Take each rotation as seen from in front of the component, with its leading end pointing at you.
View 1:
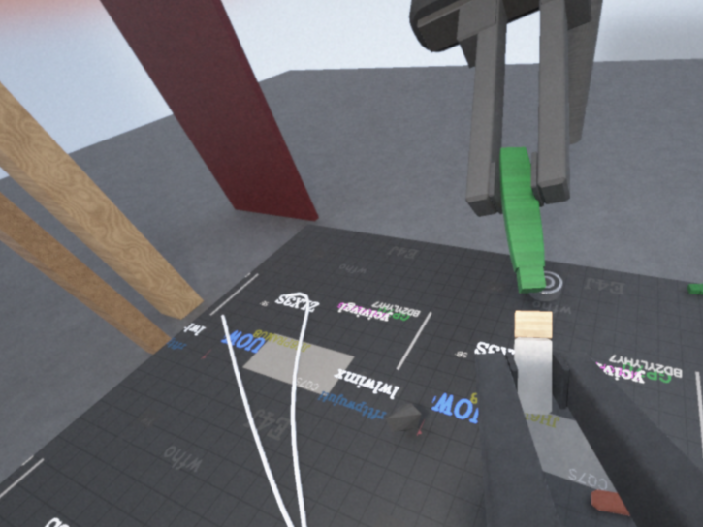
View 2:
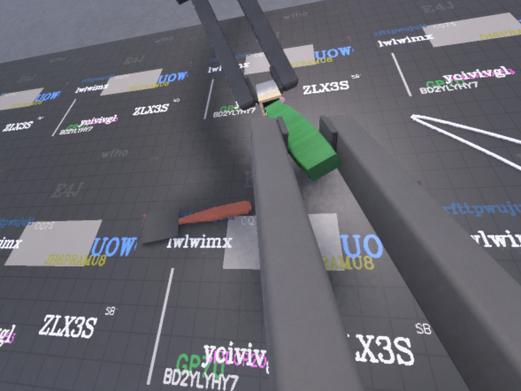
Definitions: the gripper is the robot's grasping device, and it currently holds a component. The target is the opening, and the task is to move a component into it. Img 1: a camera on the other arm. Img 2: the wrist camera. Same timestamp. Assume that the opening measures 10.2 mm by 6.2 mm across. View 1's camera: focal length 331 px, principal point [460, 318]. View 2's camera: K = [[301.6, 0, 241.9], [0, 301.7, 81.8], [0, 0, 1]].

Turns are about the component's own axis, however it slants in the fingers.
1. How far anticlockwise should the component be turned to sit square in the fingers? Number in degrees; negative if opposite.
27
